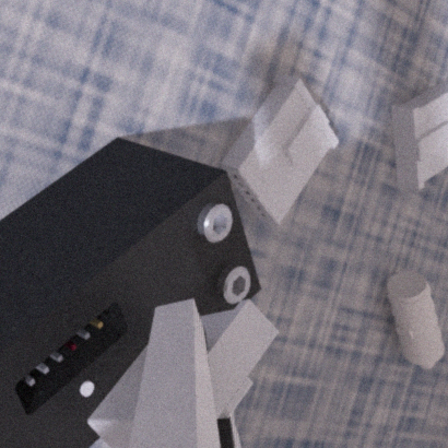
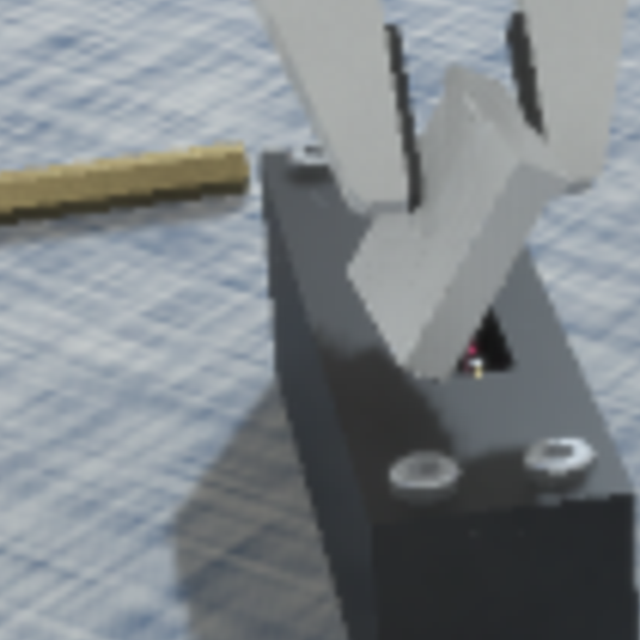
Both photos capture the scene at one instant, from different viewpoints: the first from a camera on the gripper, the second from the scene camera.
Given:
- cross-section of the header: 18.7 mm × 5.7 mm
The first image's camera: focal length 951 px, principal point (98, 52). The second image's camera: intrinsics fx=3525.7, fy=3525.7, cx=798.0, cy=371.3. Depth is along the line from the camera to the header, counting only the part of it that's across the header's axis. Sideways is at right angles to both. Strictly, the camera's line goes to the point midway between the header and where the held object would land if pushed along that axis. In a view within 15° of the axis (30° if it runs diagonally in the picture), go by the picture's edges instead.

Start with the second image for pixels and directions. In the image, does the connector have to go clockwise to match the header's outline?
Yes.

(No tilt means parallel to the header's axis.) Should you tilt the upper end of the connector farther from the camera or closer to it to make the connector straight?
closer

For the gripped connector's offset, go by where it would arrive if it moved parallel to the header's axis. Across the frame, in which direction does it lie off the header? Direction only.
left

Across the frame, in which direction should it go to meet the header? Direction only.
right

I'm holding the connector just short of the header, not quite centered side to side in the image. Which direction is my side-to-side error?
Leftward.

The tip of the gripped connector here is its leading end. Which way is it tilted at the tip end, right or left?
left

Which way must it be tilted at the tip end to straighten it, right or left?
right

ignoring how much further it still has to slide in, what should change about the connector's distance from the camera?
make it farther

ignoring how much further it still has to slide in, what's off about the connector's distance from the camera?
it's too close

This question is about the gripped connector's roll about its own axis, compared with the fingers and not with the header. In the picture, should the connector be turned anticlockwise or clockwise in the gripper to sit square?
clockwise

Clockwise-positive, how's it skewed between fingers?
-9°
